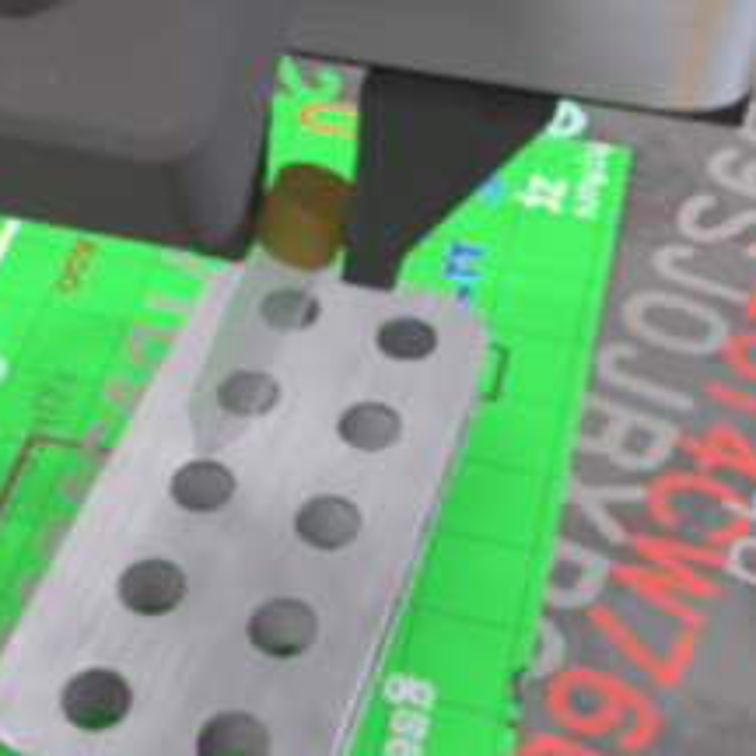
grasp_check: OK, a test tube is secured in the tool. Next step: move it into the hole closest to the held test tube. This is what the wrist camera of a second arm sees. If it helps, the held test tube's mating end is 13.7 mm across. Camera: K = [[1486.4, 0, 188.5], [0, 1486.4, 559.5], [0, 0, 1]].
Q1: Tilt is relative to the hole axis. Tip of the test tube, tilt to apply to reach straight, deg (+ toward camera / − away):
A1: -4°
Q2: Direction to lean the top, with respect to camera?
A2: Toward the camera.
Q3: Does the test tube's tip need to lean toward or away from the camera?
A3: It needs to lean away from the camera.
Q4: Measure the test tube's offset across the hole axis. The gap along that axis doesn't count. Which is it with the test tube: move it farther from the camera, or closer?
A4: Move it closer to the camera, 3 mm.
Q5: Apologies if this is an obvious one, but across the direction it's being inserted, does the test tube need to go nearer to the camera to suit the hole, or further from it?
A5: nearer
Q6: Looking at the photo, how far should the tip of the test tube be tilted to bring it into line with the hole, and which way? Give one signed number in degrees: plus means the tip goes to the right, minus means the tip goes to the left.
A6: 19°
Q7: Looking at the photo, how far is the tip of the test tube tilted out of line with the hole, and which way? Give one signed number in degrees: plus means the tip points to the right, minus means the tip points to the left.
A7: -19°
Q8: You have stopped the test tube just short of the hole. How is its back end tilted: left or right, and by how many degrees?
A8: Right, 19°
